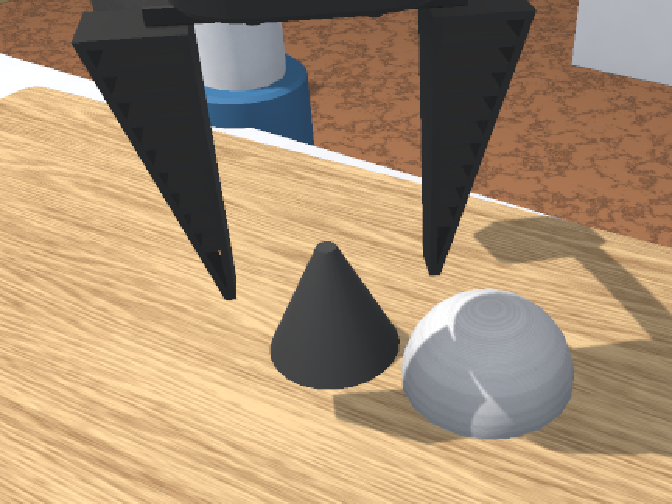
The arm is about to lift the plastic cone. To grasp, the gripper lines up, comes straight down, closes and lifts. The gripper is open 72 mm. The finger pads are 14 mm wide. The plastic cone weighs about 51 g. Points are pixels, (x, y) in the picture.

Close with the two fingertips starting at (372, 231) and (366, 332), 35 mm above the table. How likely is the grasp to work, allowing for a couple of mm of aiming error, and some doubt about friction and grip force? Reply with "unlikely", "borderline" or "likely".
unlikely
